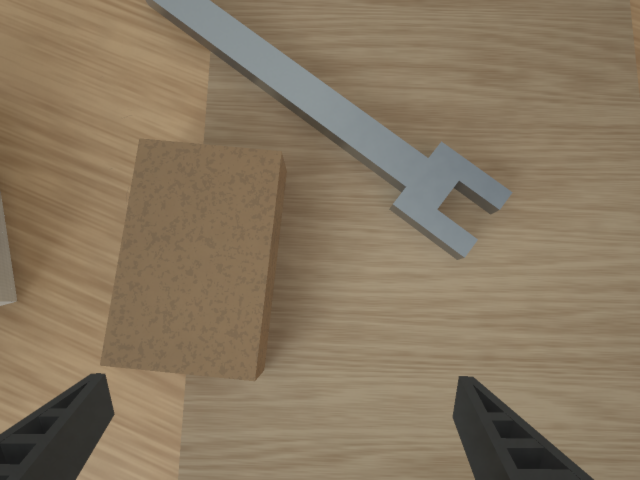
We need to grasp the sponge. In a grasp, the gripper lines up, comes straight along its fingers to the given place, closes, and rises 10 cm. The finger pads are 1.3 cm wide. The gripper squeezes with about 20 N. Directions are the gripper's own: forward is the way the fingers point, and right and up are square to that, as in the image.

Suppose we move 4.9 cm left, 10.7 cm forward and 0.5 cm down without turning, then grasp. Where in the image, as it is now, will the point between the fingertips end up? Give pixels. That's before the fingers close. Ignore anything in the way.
(207, 251)

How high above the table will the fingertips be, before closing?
1.5 cm

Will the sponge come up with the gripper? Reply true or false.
true

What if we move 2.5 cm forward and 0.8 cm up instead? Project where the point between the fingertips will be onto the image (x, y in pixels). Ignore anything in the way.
(289, 315)

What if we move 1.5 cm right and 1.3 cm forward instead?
(337, 362)

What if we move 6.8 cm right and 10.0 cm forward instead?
(442, 249)

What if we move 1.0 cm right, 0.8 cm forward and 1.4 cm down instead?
(322, 415)

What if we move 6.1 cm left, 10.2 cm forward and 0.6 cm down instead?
(179, 256)

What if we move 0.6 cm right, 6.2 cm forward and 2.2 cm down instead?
(311, 331)

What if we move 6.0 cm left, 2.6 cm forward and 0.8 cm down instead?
(107, 356)

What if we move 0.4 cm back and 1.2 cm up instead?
(279, 369)
